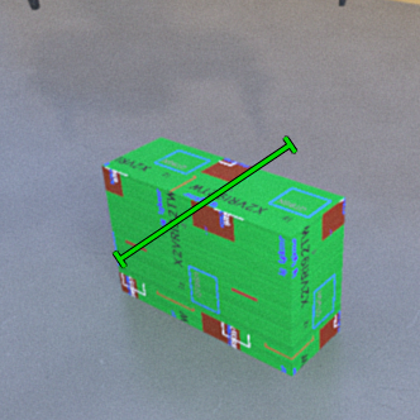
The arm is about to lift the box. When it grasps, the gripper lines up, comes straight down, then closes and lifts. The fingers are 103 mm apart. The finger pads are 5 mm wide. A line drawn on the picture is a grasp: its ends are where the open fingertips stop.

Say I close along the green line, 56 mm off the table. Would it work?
Yes
